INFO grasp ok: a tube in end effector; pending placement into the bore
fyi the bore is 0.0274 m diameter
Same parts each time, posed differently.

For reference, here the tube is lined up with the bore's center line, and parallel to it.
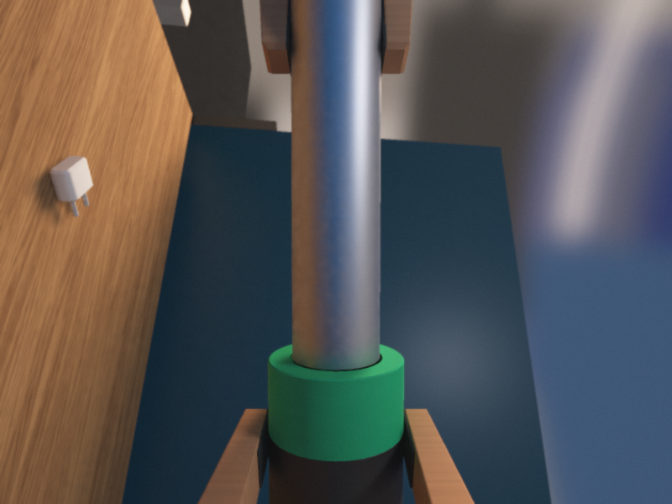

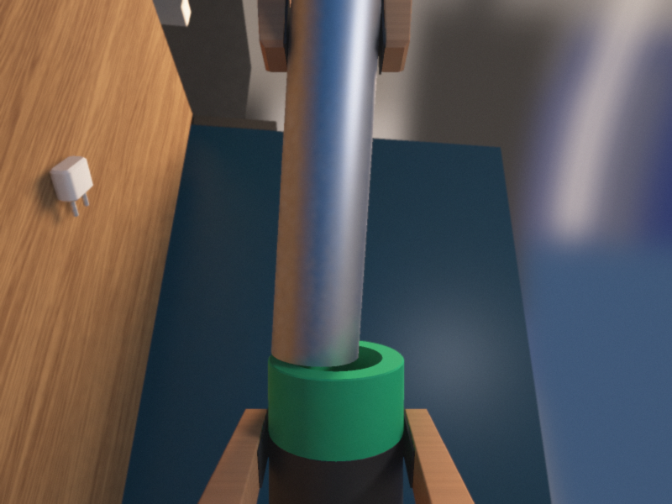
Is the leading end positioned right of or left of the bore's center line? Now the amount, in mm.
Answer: left, 6 mm
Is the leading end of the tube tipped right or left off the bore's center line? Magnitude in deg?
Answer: left, 4°
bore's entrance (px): (335, 356)
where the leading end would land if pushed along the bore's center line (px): (315, 355)
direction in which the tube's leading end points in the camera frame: [-0.06, 1.00, 0.04]

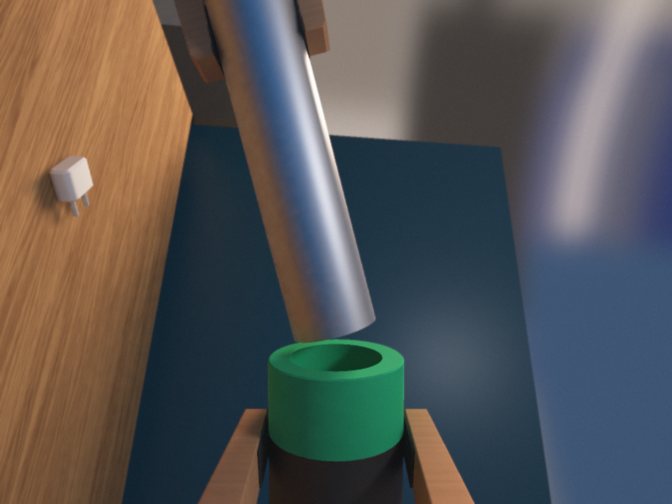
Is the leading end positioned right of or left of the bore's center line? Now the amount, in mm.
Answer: 0 mm
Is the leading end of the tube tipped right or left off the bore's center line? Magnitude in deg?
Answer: right, 15°
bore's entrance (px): (335, 356)
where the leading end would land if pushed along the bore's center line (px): (334, 351)
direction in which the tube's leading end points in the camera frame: [0.25, 0.97, 0.03]

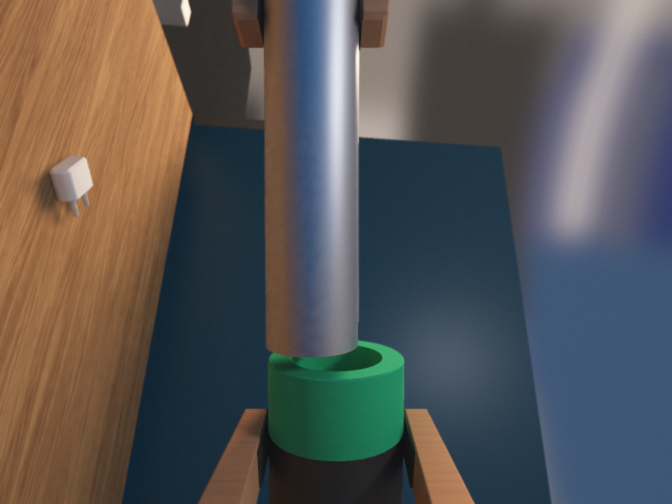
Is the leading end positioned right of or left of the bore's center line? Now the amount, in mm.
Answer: left, 7 mm
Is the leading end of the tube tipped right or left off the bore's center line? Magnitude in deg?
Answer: 0°
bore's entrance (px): (335, 356)
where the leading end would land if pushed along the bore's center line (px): (312, 362)
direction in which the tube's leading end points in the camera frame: [0.00, 1.00, 0.04]
